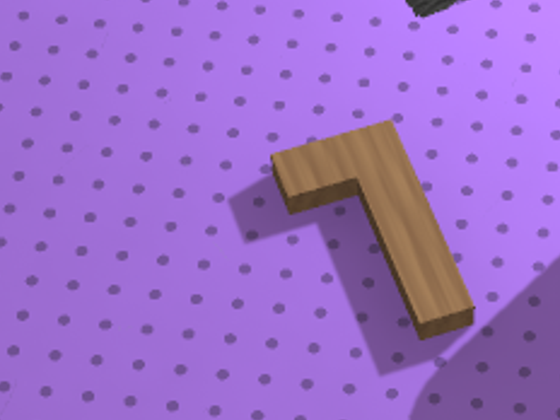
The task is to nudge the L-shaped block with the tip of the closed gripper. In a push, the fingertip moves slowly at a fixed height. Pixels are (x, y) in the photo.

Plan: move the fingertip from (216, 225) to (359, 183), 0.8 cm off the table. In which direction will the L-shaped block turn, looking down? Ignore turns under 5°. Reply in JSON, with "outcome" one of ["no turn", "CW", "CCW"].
{"outcome": "CW"}
